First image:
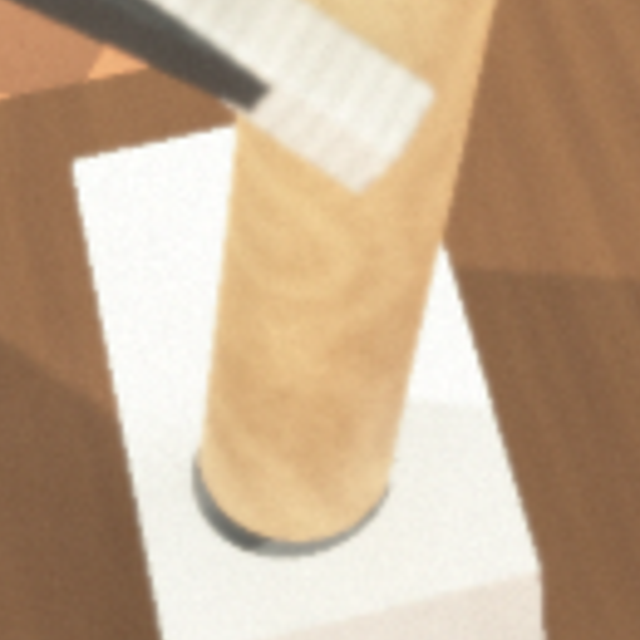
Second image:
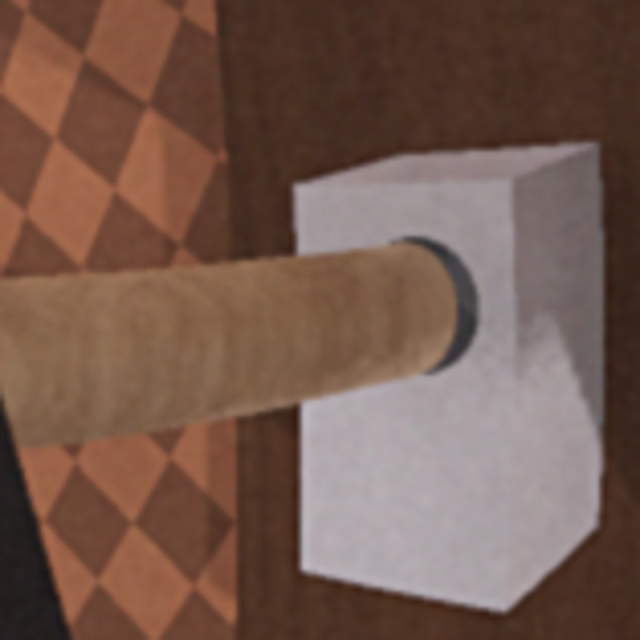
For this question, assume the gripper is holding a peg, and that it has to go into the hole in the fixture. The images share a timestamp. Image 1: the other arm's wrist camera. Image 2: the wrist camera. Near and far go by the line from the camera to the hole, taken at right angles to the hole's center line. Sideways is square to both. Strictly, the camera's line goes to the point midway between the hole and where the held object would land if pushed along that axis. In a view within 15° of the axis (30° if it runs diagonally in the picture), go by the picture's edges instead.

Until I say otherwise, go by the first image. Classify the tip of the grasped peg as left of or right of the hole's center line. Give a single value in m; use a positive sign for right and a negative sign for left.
0.0005
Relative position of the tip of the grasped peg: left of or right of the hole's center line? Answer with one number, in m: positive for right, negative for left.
0.0005
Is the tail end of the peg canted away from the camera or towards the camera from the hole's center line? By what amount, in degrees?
6° towards
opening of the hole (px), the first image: (293, 468)
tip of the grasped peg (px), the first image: (296, 452)
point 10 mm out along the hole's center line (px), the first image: (283, 408)
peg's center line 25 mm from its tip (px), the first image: (320, 310)
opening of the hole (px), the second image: (416, 306)
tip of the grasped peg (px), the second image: (402, 310)
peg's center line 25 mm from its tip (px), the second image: (264, 334)
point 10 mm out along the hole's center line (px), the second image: (376, 325)
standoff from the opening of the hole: 0.0027 m
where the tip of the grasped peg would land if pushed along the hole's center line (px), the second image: (413, 305)
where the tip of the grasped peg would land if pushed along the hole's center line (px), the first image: (299, 468)
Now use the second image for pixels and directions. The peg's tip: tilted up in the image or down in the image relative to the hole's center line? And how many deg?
9° down
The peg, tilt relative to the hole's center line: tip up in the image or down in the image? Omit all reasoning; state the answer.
down
